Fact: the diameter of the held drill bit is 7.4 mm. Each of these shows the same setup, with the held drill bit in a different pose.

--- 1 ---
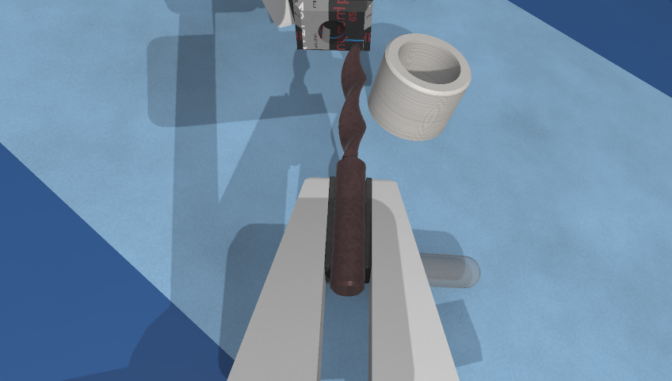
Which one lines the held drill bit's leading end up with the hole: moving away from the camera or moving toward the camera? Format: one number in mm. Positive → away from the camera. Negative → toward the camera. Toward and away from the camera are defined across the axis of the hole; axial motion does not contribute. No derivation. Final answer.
-7
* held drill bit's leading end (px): (354, 53)

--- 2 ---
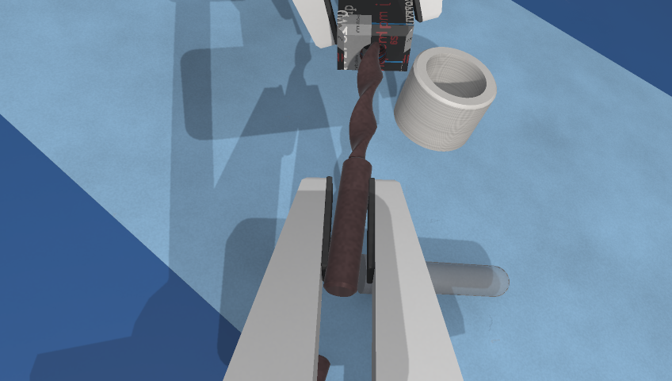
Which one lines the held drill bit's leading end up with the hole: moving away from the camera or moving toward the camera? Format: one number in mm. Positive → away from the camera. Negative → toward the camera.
2
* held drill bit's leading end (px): (373, 51)

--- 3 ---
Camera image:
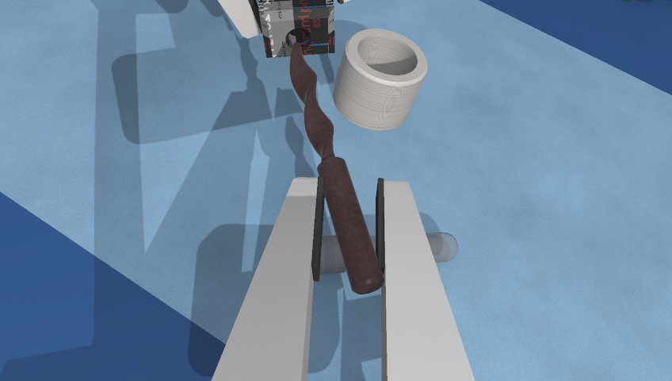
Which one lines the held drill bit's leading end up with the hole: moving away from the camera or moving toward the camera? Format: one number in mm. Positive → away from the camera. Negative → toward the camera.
2
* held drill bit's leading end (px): (296, 52)

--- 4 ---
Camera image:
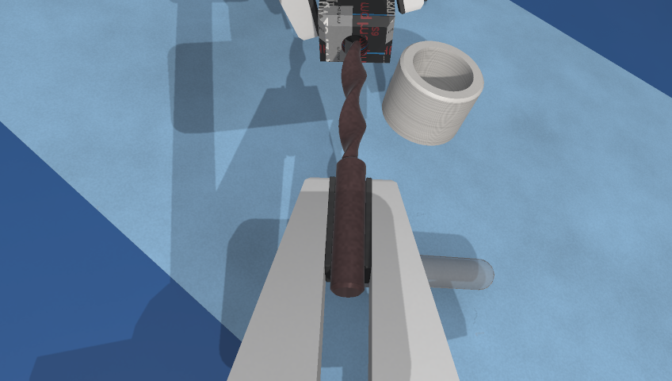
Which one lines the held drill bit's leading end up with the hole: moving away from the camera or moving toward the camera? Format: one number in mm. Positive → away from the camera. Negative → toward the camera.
0
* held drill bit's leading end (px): (354, 50)

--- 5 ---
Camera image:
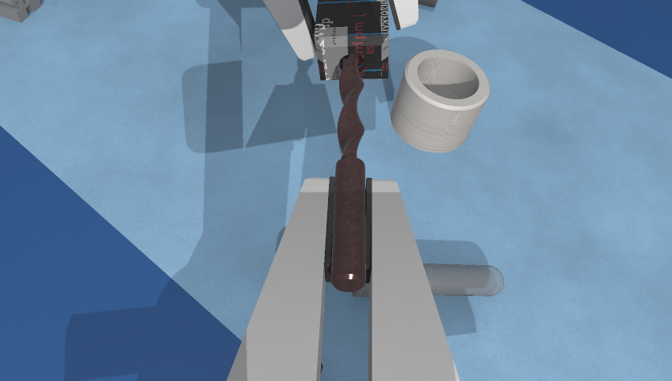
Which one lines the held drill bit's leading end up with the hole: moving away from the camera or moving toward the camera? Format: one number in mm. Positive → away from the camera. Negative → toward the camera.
1
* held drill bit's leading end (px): (352, 62)

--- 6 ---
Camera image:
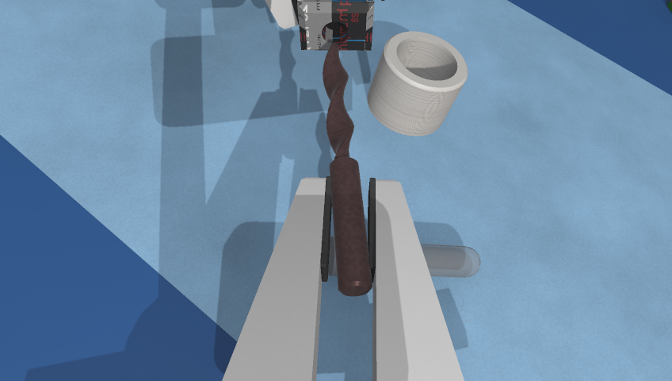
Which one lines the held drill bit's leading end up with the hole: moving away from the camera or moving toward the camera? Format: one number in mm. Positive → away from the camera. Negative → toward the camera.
-3
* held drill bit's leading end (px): (333, 52)

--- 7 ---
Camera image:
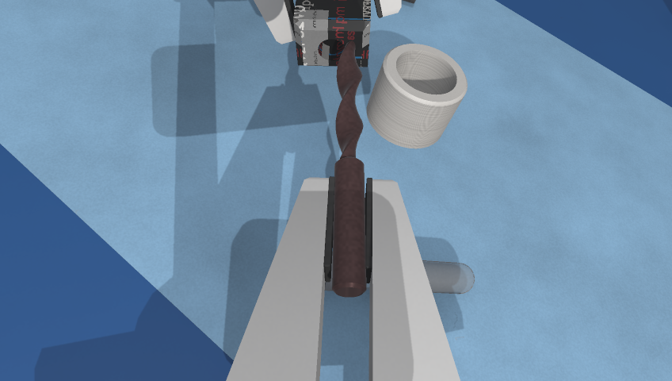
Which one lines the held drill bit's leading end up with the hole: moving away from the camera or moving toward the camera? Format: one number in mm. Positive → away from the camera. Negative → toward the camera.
0
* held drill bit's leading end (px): (349, 50)

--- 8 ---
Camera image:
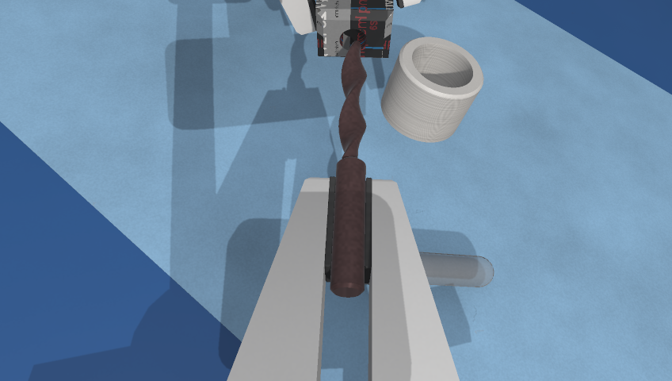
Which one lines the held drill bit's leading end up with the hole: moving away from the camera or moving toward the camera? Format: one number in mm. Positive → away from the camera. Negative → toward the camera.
-2
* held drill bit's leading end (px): (354, 50)
